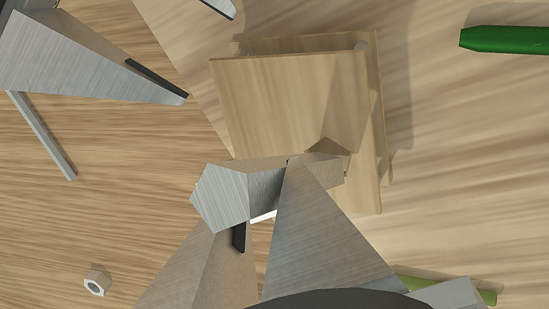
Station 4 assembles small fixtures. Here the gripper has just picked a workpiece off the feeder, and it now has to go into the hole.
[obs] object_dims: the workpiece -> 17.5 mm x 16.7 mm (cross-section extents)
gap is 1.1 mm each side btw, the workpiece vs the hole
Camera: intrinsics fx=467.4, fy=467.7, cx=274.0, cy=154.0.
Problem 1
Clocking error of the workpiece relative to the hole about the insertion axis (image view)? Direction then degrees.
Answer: CCW 24 deg
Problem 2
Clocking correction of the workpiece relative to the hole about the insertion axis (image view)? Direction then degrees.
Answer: CW 24 deg
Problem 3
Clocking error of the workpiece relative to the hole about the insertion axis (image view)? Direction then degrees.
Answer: CCW 24 deg
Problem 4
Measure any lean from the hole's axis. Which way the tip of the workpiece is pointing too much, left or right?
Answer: It points too much to the right.
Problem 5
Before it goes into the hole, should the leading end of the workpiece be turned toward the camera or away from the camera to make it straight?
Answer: toward
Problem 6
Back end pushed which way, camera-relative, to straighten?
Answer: Away from the camera.
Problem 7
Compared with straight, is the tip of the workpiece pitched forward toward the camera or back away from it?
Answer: The tip is pitched back away from the camera.
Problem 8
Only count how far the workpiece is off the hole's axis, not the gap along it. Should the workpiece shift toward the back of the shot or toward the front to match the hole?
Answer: Toward the front
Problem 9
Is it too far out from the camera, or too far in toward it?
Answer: Too far out from the camera, 1.1 mm.
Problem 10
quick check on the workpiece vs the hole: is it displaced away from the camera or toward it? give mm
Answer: away from the camera, 1.1 mm
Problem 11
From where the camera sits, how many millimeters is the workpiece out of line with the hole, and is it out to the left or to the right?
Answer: 1.8 mm, to the right
